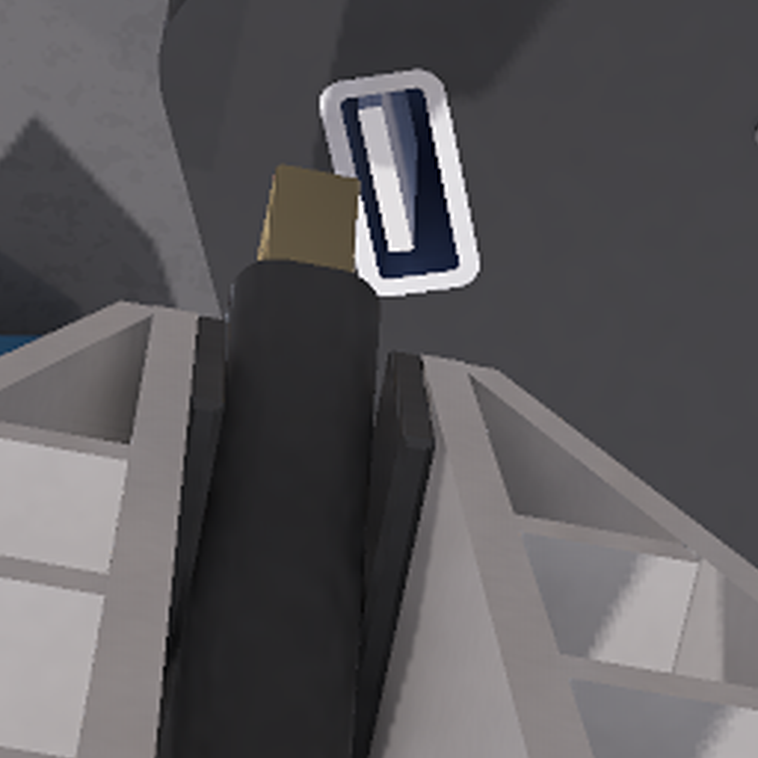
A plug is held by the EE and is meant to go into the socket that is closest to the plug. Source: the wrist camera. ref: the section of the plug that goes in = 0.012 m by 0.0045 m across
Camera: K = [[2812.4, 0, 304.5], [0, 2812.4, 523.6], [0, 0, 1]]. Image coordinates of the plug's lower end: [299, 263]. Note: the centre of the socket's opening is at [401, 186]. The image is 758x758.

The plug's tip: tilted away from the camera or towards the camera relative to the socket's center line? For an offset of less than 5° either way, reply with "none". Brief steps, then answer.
If it were straight, the plug would be seen about 34° from end-on
It's seen about 33° from end-on
Its back end leans 34 - 33 = 1° towards the camera, so its tip points away from the camera
Final answer: none
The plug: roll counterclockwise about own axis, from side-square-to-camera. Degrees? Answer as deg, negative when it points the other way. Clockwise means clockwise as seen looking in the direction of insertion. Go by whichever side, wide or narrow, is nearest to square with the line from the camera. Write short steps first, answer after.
Across its tip, its midline runs from [258, 255] to [340, 270]
Square to the camera, that would run from [257, 258] to [340, 267]
So it's rolled about 5° clockwise
Final answer: -5
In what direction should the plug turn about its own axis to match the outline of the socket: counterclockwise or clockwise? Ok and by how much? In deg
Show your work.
Across its tip, its midline runs from [258, 255] to [340, 270]
Matched to the socket, that would run from [258, 268] to [340, 257]
So it's rolled about 22° clockwise
Final answer: 22° counterclockwise
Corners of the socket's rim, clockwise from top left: [338, 99], [423, 86], [461, 269], [380, 280]
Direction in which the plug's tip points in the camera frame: [0.06, -0.62, 0.78]
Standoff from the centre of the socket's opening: 9.1 mm
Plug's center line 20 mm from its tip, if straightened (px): [276, 496]
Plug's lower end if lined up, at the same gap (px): [396, 277]
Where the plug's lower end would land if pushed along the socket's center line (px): [308, 172]
